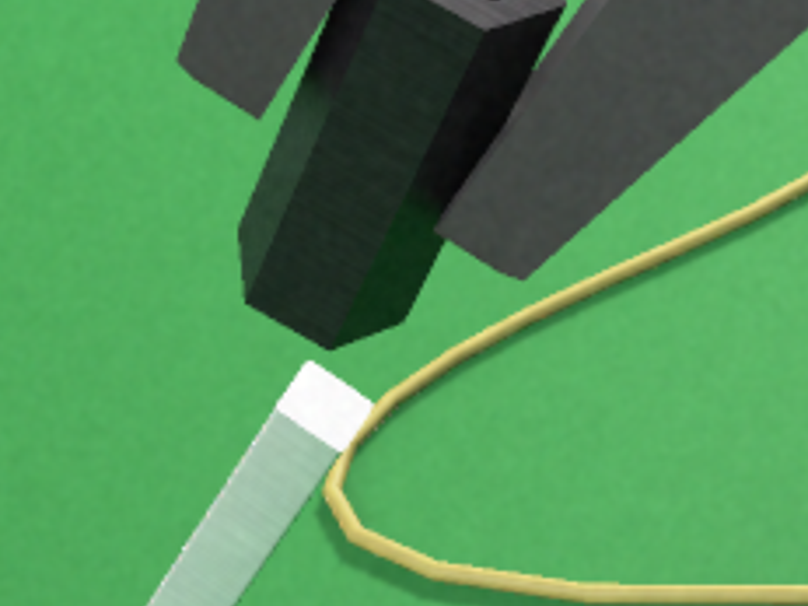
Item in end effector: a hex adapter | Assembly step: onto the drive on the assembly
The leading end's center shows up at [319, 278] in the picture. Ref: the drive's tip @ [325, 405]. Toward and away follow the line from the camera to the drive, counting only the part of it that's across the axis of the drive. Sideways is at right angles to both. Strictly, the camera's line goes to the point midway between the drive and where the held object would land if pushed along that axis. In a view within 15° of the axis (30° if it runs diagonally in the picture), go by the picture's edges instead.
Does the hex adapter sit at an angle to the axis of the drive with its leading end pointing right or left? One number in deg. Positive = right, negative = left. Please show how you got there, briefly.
Leading end at [319, 278]
20 mm back along its center line: [402, 100]
If it were straight, that would be at [426, 108]
The difference has a component of 24.7 px left
At about 14.17 px/mm, that's 24.7 / 14.17 = 1.7 mm
Its rear end leans asin(1.7 / 20) = 5° that way, so its leading end points right
Final answer: 5
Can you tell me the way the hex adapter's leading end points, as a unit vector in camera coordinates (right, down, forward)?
[-0.29, 0.57, 0.77]
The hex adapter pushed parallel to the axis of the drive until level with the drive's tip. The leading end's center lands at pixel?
[264, 365]
